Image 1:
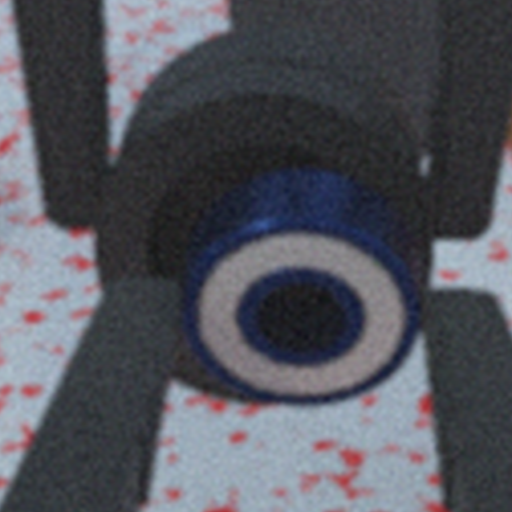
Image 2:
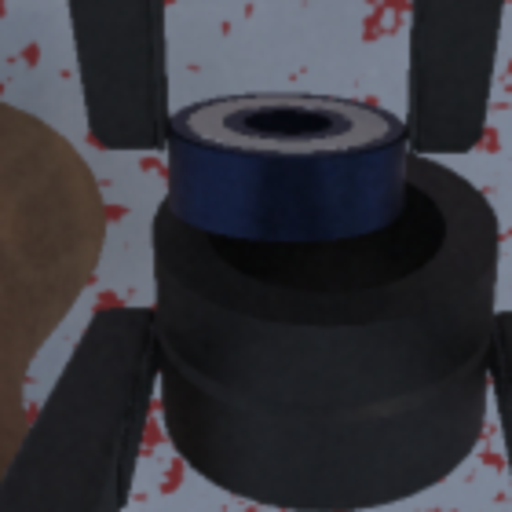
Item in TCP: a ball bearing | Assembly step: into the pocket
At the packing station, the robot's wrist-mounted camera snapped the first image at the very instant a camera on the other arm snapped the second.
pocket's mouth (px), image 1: (264, 255)
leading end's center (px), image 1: (303, 266)
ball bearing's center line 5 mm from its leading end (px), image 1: (302, 298)
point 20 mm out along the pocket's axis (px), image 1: (257, 350)
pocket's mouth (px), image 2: (326, 223)
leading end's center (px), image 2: (286, 201)
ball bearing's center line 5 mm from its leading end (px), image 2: (287, 151)
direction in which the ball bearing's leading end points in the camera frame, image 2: [-0.04, 0.95, 0.31]
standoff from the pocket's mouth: 2.7 mm
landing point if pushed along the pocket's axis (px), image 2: (286, 224)
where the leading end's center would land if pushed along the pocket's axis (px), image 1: (304, 254)
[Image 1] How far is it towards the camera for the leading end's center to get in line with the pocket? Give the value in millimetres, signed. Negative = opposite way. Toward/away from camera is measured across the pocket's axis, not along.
-0.3
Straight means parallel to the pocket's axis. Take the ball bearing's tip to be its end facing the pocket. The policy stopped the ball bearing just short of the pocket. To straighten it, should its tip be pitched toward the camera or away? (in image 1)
Its tip should be pitched away from the camera.
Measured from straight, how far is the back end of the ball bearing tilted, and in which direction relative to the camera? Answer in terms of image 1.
13°, away from the camera
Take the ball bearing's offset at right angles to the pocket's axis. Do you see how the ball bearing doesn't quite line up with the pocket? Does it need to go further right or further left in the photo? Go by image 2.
It needs to go further right.
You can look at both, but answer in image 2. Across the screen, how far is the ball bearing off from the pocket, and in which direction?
4.0 mm to the left
